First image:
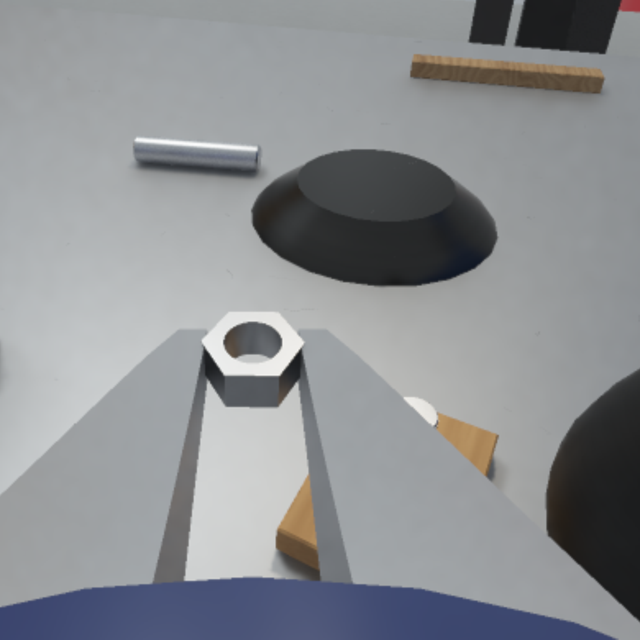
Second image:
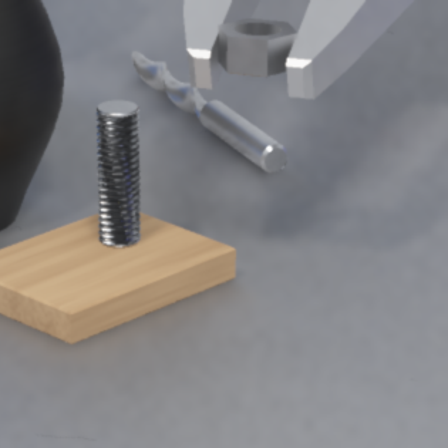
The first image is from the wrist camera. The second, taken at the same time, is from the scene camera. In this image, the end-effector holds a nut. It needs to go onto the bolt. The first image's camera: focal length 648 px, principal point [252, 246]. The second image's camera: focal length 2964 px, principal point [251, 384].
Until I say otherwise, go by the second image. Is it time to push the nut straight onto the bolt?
No. Tilt the nut's upper end 3° to the near side, pivoting on its lower end. Move the nut 31.4 mm left and 7.4 mm to the far side. Then push it straight on.

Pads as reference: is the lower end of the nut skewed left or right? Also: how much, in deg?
0°
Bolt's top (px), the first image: [413, 413]
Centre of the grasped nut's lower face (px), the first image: [252, 374]
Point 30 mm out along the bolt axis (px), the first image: [437, 293]
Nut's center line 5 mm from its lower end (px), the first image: [252, 355]
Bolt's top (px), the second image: [117, 107]
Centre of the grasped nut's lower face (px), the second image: [257, 66]
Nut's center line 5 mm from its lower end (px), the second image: [257, 44]
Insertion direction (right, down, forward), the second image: [0.00, 0.90, 0.43]
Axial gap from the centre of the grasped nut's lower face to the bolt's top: 12.3 mm
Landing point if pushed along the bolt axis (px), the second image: [256, 117]
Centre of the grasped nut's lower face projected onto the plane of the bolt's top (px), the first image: [252, 420]
